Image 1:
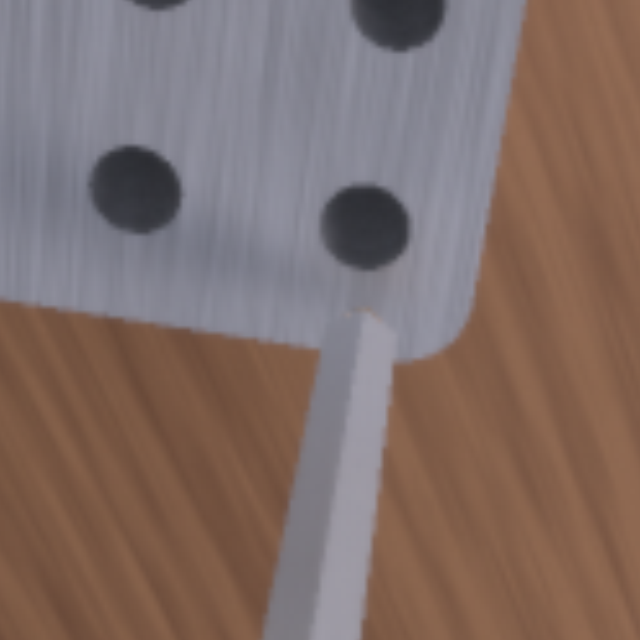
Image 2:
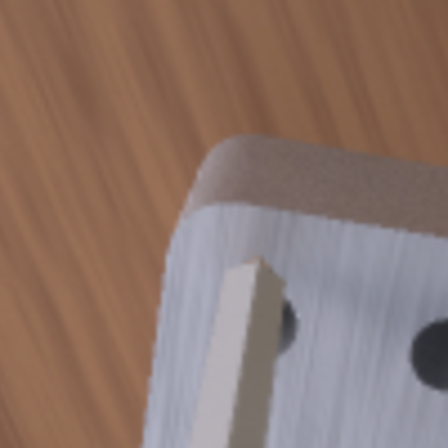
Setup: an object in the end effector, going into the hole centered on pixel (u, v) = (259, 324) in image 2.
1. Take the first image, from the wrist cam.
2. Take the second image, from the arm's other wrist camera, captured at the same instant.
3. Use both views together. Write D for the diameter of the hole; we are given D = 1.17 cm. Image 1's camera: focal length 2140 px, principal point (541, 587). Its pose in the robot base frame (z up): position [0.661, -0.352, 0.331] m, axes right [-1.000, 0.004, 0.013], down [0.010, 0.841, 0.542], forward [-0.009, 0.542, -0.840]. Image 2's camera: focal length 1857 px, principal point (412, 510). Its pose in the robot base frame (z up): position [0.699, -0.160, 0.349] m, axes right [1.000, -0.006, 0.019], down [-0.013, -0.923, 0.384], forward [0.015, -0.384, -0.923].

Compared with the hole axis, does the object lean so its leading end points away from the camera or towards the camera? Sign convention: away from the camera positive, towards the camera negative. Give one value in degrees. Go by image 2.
-5
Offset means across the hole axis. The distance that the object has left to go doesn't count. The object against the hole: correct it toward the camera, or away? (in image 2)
away
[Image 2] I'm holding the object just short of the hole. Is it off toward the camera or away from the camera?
It's off toward the camera.
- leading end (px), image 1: (365, 308)
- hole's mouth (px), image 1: (365, 227)
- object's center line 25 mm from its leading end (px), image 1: (353, 382)
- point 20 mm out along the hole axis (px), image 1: (355, 294)
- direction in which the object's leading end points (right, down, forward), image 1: [-0.02, -0.46, 0.89]
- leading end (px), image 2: (258, 259)
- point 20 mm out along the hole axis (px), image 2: (251, 365)
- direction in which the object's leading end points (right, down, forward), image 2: [-0.02, -0.46, 0.89]
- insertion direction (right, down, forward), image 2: [-0.02, -0.38, 0.92]
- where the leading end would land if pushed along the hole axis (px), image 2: (259, 257)
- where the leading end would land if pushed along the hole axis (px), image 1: (365, 303)
